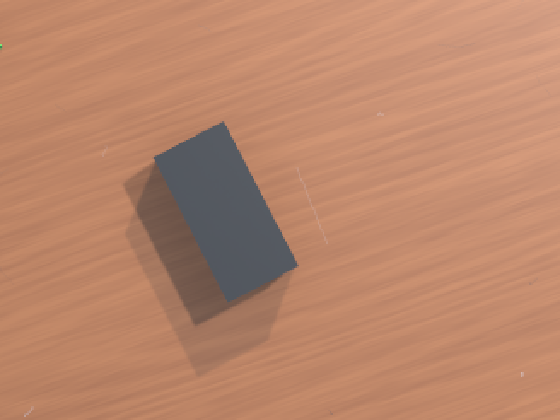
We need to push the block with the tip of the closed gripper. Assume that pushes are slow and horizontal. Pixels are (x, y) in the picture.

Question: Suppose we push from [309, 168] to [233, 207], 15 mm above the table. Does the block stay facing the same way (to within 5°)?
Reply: Yes.
